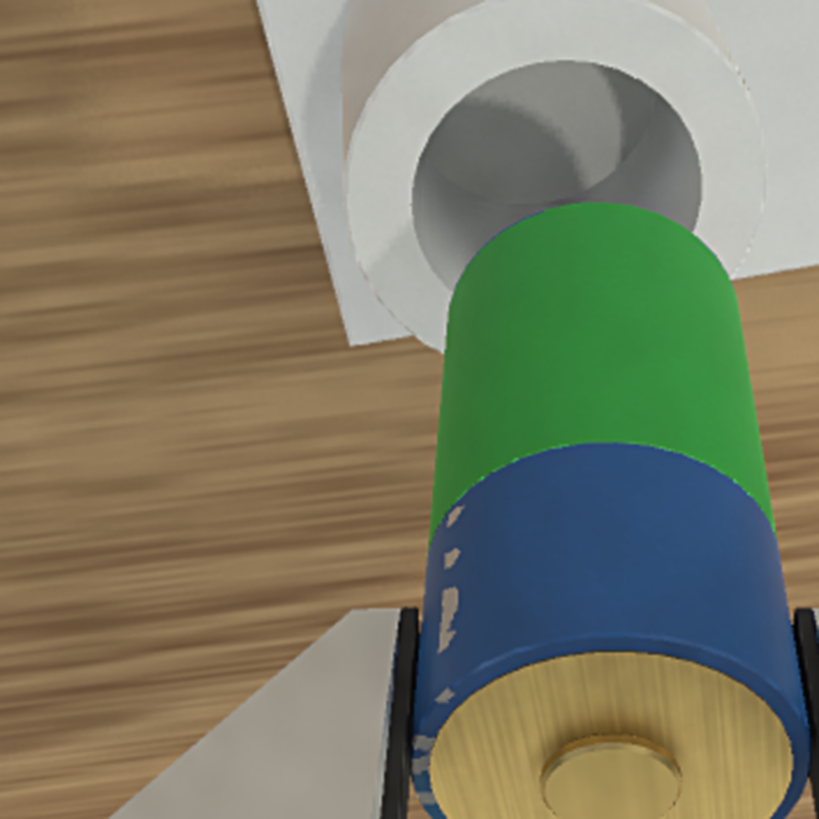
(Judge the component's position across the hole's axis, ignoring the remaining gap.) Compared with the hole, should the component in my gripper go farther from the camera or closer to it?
It should go closer to the camera.

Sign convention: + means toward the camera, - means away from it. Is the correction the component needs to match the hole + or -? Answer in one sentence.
The correction is +.

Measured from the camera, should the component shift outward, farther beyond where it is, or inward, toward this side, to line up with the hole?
Inward

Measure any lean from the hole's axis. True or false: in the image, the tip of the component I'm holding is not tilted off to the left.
True

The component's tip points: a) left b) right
b

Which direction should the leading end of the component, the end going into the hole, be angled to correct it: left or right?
left
